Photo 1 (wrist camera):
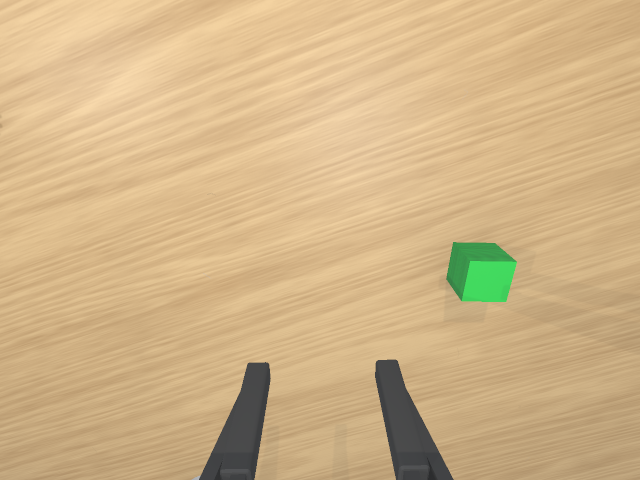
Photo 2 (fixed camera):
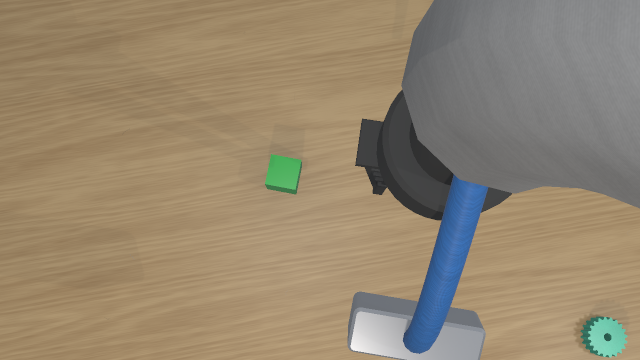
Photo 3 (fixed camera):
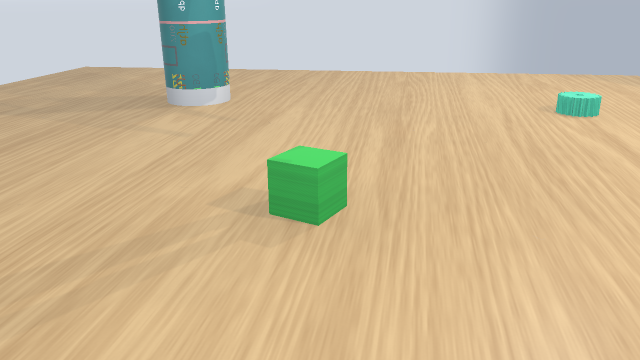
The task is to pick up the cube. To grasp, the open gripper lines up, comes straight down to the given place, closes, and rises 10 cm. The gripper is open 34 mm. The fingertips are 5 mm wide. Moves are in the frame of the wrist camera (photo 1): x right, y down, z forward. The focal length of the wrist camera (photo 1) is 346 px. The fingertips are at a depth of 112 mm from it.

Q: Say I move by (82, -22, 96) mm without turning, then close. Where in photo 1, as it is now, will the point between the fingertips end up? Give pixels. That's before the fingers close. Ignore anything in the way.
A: (457, 274)

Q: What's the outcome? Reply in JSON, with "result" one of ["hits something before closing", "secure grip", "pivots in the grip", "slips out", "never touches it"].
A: {"result": "hits something before closing"}

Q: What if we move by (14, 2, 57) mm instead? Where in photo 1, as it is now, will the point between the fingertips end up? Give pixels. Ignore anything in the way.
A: (350, 330)

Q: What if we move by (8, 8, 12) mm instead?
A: (345, 380)

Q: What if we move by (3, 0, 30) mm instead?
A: (330, 342)

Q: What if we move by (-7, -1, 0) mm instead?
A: (300, 365)

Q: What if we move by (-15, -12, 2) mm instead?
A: (278, 331)

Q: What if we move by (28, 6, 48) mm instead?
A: (381, 343)

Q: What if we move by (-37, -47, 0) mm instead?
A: (207, 223)

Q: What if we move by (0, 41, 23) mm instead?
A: (322, 452)
